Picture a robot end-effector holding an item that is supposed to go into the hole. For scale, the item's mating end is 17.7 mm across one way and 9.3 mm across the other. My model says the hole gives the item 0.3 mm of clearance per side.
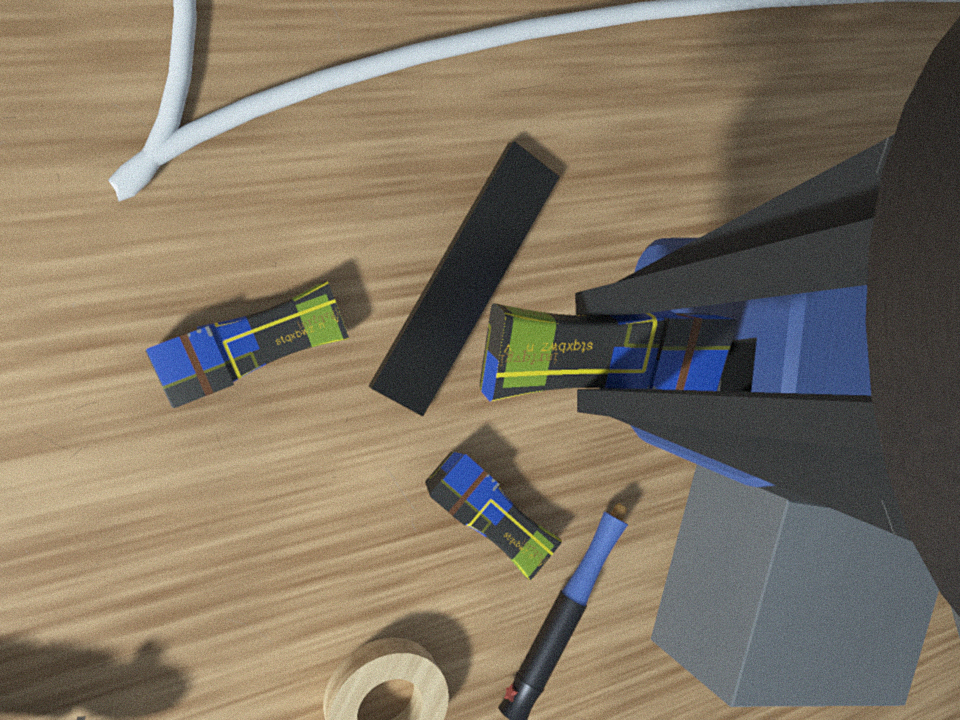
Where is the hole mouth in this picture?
(735, 377)

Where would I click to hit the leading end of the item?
(713, 350)

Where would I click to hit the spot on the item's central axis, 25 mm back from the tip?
(614, 351)

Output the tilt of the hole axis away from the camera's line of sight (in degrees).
48.3

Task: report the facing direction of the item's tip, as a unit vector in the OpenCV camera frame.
[0.93, -0.02, 0.38]

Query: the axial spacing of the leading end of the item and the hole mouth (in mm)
7.3

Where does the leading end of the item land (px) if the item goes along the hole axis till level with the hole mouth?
(740, 350)

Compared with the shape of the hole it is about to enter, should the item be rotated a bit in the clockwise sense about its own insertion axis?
No

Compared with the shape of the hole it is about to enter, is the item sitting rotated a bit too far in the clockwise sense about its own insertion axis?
Yes

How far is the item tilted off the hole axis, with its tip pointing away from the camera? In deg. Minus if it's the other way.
0.0

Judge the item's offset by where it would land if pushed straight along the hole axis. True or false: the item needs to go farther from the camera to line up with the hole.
True

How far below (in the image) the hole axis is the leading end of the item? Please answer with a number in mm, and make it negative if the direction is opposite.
-6.0
